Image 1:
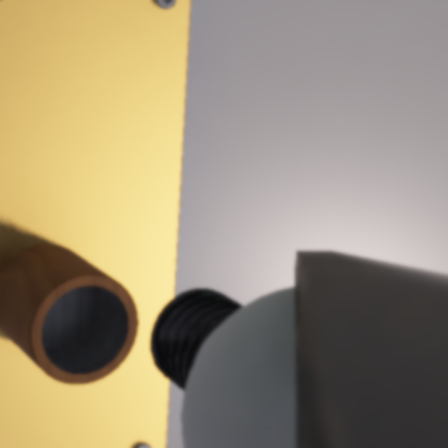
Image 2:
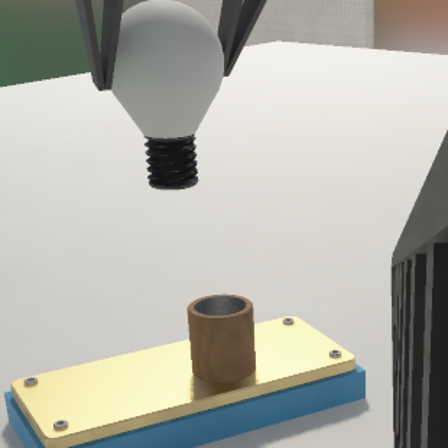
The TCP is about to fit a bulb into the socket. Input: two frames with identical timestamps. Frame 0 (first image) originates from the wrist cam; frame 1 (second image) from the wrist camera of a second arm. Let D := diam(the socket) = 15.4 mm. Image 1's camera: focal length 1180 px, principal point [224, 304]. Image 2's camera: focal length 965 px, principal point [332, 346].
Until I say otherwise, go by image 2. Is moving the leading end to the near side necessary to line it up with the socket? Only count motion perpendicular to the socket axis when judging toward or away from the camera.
no
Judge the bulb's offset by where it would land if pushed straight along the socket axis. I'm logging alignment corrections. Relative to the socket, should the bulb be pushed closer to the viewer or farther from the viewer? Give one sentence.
It should be pushed farther from the viewer.
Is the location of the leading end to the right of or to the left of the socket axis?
left
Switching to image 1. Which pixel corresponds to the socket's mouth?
[86, 330]
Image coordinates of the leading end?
[194, 335]
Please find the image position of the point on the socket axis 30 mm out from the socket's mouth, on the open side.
[163, 393]
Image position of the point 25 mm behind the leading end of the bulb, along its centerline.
[288, 400]
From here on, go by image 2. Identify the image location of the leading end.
[173, 183]
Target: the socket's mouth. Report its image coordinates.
[220, 305]
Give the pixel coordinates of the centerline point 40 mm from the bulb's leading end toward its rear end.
[161, 30]
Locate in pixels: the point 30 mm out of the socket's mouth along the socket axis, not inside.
[213, 206]
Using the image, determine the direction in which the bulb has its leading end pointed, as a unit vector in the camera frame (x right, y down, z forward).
[0.01, 0.91, 0.42]
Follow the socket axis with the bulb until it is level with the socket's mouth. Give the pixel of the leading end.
[184, 313]
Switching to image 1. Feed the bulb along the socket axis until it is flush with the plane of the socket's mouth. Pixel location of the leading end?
[88, 263]
